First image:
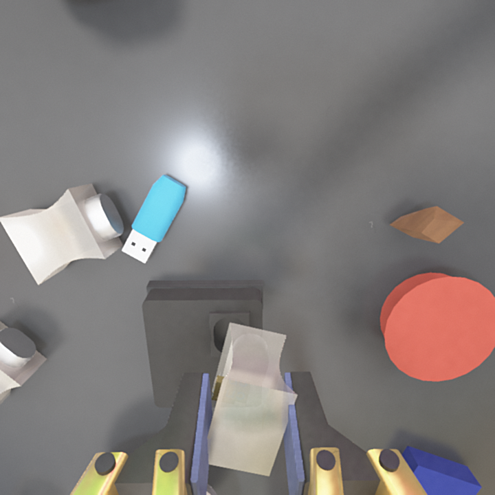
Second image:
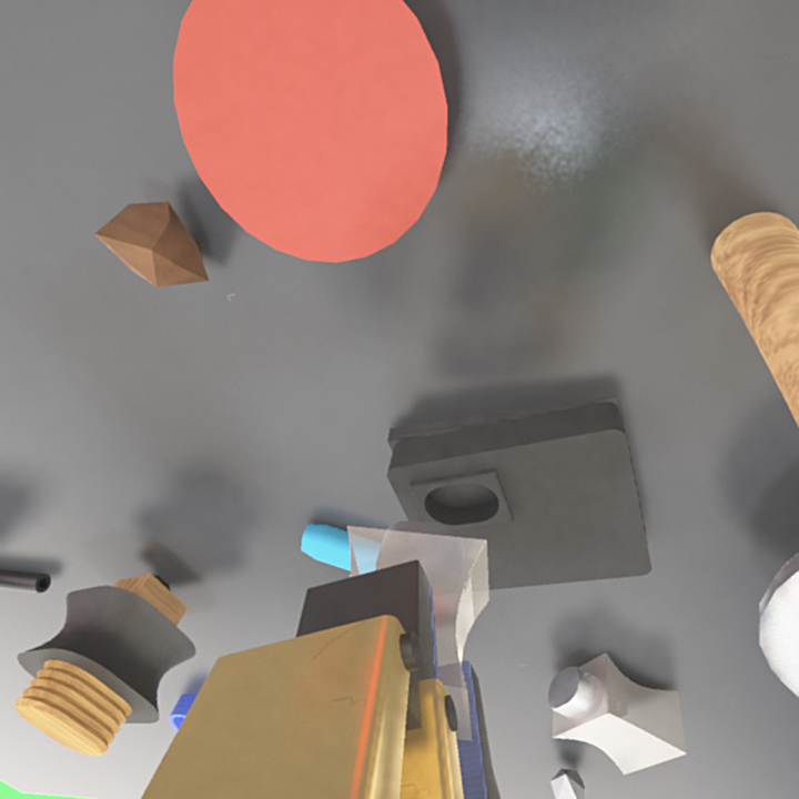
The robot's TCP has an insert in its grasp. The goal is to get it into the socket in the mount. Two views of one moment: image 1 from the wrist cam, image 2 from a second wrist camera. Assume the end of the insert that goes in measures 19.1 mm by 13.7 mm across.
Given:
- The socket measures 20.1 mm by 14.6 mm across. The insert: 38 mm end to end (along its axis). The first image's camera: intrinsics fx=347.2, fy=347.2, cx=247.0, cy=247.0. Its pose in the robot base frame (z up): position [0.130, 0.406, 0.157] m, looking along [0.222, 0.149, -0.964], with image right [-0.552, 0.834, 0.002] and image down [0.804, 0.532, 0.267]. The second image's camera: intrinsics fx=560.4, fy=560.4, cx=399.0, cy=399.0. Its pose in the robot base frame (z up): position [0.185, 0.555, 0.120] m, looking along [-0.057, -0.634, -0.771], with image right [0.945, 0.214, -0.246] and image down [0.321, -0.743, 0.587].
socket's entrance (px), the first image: [229, 336]
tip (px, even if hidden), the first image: [248, 353]
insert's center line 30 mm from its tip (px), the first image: [247, 409]
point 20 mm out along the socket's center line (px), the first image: [227, 366]
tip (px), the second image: [425, 540]
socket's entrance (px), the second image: [461, 504]
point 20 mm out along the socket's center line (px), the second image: [455, 565]
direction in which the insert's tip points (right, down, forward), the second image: [0.22, -0.59, 0.77]
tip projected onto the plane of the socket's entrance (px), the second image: [433, 485]
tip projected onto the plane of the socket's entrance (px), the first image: [248, 326]

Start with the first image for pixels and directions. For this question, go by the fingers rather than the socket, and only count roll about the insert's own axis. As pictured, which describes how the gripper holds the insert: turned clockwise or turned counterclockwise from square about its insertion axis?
It's held turned clockwise from square.

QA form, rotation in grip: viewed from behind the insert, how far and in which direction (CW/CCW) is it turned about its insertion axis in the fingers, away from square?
14° CW

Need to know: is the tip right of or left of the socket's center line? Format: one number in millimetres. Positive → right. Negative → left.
8

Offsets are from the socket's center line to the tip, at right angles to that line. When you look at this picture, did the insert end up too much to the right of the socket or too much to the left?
right

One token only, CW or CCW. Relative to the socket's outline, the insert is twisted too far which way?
CW

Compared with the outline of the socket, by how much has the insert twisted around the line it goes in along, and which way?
Clockwise, 14°.

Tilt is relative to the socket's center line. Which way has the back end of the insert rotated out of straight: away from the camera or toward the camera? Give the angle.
Toward the camera, 4°

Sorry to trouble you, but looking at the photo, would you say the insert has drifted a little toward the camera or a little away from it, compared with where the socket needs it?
toward

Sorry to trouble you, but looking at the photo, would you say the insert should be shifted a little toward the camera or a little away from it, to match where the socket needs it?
away
